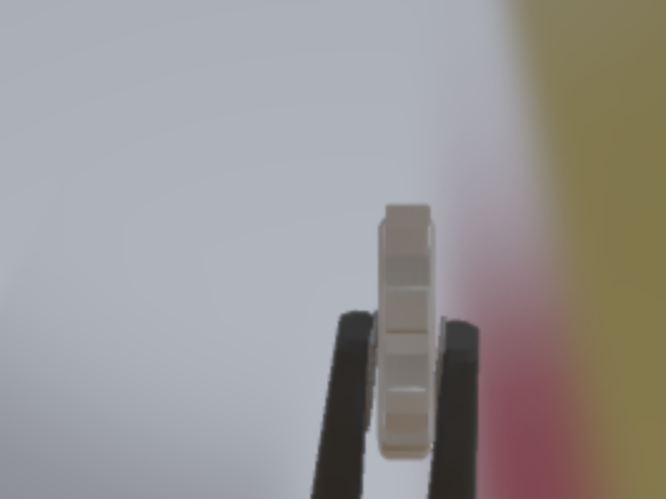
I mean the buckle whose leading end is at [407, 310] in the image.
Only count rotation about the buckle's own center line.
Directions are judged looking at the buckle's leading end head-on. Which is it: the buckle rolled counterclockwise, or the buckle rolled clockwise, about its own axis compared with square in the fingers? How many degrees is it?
counterclockwise, 6°
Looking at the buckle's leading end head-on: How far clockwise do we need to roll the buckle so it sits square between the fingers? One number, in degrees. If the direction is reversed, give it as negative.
+6
